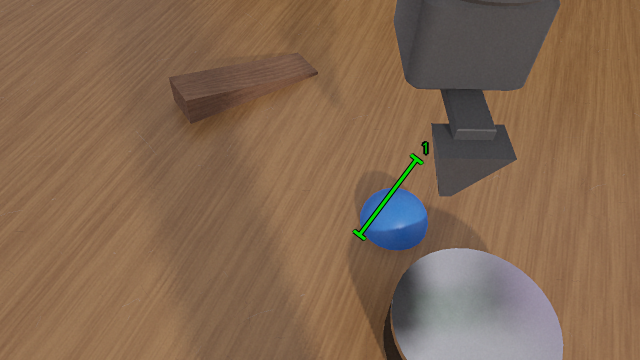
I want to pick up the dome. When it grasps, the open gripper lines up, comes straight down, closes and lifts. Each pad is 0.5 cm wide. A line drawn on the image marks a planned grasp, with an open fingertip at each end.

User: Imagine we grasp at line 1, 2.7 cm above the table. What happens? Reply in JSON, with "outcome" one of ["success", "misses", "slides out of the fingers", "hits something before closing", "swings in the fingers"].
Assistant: {"outcome": "misses"}
